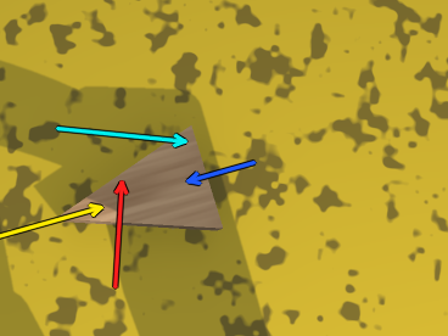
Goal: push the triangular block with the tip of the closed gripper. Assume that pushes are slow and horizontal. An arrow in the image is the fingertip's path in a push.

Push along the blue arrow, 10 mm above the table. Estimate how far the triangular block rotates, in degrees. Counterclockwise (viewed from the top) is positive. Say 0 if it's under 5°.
0
